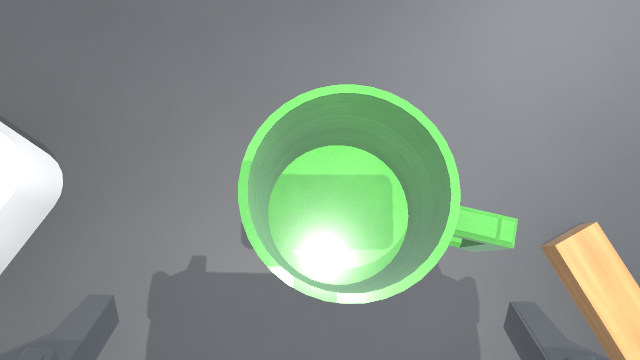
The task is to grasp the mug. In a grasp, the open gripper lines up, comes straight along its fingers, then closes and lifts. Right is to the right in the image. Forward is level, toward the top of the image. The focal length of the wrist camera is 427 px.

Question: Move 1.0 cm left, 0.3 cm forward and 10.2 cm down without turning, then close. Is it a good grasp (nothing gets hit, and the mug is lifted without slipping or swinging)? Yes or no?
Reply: No

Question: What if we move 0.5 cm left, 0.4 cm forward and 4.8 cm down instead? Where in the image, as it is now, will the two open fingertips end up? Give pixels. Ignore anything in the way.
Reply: (160, 285) and (436, 289)

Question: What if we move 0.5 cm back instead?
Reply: (115, 327) and (507, 333)

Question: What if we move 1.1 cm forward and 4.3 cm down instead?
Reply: (171, 265) and (453, 270)

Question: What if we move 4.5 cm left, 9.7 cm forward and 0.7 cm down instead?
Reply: (15, 0) and (336, 8)

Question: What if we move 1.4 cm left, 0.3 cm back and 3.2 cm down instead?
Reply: (118, 307) and (426, 312)

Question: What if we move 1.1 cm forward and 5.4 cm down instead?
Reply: (180, 267) and (444, 271)
